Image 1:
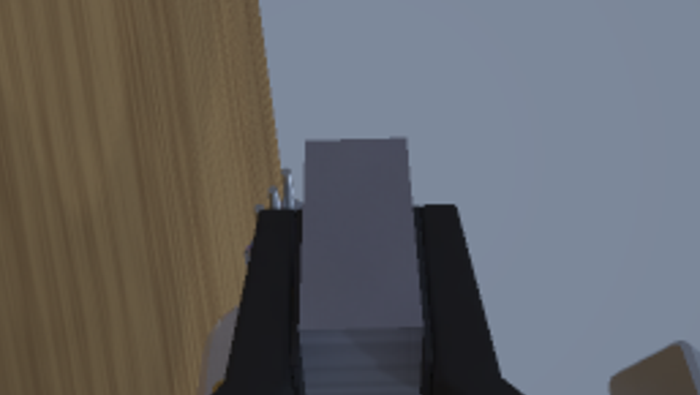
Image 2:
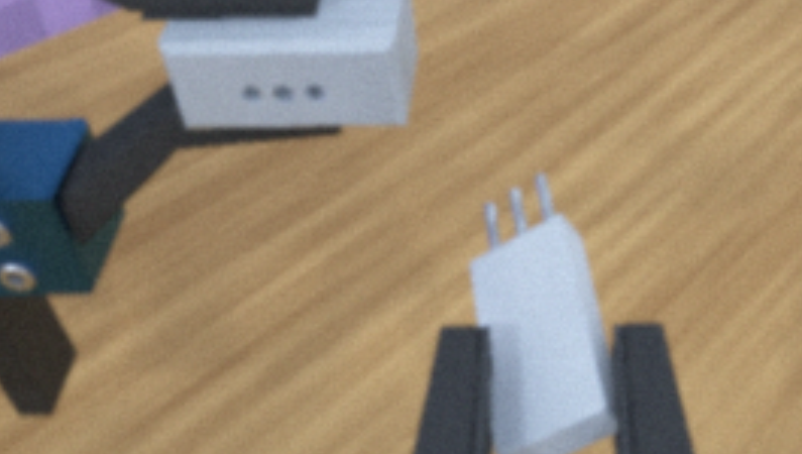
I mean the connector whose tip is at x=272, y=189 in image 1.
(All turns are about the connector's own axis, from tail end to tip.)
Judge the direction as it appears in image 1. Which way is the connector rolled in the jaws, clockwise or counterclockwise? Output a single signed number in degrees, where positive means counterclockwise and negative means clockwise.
-29

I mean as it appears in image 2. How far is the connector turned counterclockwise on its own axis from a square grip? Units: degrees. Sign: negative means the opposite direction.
29

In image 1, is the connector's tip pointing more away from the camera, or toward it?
toward

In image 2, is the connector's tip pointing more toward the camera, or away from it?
away

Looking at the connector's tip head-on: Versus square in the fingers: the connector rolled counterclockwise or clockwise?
clockwise
